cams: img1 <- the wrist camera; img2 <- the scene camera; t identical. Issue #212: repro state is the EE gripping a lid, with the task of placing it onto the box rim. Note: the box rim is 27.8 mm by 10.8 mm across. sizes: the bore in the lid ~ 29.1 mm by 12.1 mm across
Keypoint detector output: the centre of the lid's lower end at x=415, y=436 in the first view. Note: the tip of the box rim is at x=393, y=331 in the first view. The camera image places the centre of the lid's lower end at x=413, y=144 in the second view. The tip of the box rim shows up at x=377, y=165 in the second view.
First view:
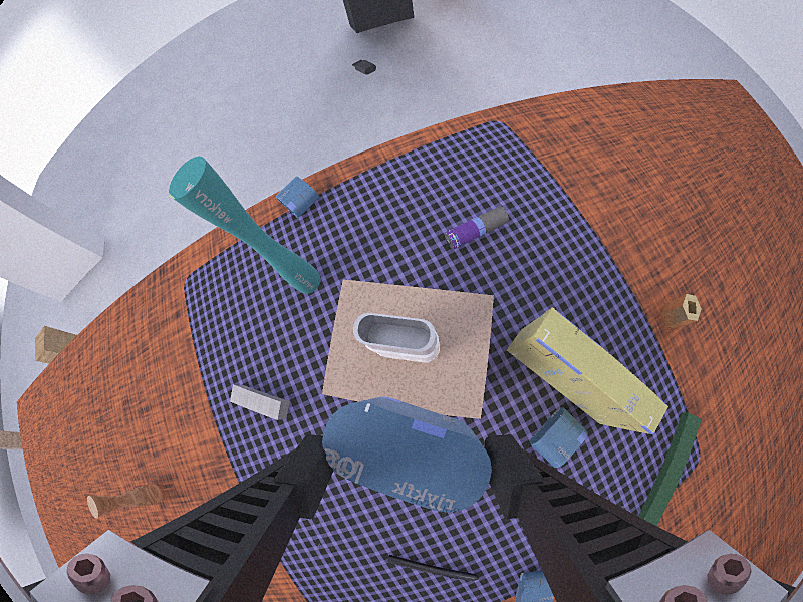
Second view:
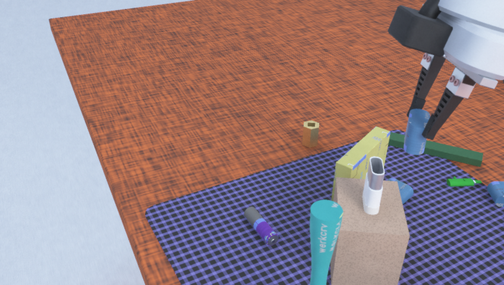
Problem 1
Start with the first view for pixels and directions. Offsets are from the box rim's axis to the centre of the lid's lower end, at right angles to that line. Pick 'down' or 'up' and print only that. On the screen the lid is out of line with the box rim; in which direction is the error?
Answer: down
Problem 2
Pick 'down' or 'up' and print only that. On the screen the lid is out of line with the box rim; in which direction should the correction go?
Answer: up
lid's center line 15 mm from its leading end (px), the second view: x=417, y=129
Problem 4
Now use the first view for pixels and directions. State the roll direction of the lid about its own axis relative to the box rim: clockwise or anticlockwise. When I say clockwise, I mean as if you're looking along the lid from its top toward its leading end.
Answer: clockwise
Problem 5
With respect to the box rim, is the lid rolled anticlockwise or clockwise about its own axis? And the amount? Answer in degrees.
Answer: clockwise, 11°
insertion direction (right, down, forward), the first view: [0.11, 0.28, 0.96]
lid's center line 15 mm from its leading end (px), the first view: x=410, y=448
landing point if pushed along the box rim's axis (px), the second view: x=410, y=159
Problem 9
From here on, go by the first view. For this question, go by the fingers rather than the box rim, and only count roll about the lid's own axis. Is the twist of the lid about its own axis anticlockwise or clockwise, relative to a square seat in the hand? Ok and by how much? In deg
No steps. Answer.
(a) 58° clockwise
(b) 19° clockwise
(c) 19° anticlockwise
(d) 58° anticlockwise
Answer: b
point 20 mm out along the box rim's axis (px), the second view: x=380, y=146
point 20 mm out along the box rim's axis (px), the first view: x=382, y=319
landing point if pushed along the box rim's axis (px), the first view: x=419, y=428
